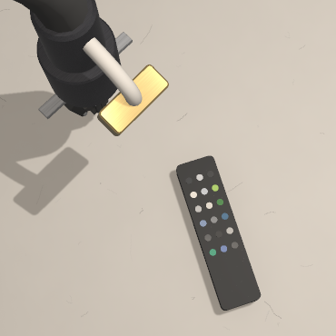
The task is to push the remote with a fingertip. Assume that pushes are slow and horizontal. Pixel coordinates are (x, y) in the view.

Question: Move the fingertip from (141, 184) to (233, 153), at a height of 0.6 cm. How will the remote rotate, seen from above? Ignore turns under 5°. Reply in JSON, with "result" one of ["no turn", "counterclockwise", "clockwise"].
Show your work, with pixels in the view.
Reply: In the view, it goes mostly right.
The center of mass is at (217, 232).
The push's line passes above the center of mass.
Pushing right, above the center of mass, turns it clockwise.
Answer: {"result": "clockwise"}
